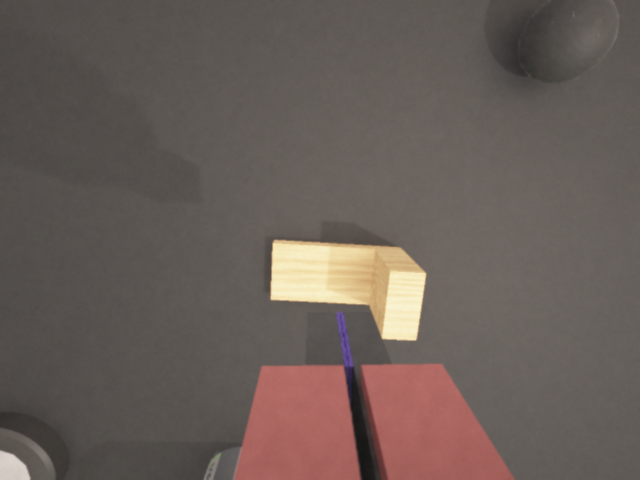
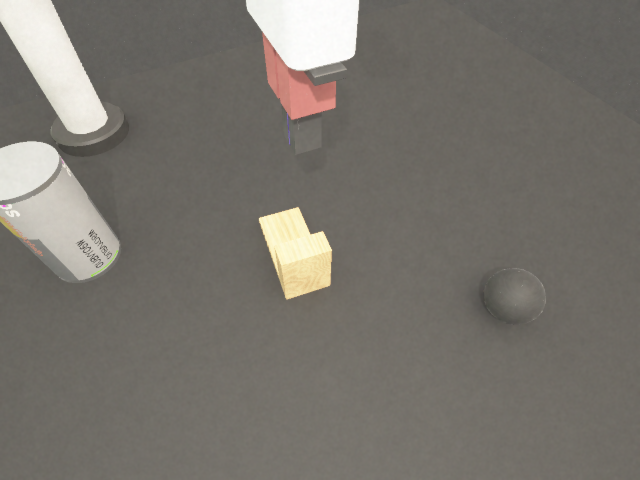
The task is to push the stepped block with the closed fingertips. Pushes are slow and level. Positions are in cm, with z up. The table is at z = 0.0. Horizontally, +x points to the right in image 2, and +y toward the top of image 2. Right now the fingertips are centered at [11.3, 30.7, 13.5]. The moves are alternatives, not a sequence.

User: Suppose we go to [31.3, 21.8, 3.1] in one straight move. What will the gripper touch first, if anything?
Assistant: The ball

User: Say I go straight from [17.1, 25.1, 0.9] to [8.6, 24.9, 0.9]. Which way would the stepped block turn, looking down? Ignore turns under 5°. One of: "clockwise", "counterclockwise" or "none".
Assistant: clockwise

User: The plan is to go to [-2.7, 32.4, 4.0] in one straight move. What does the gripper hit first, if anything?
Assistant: Nothing

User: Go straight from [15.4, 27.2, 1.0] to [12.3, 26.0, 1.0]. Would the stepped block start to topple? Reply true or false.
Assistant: false

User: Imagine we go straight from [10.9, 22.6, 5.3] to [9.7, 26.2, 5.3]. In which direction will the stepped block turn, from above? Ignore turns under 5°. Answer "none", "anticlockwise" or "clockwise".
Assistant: clockwise

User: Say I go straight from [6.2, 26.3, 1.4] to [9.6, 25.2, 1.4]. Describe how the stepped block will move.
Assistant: It slides, and turns counterclockwise by about 35° (seen from above).

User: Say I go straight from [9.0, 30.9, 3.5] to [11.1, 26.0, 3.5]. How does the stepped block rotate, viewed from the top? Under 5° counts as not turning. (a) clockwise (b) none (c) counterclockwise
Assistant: b

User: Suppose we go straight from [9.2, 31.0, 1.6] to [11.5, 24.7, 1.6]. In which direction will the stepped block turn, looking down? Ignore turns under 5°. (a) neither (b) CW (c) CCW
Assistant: a

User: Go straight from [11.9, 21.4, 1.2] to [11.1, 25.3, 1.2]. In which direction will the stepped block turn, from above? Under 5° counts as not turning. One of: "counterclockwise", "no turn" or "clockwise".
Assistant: no turn

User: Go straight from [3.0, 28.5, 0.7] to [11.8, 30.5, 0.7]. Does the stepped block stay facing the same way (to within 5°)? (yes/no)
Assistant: no

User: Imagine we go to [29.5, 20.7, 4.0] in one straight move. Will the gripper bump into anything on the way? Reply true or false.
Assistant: true
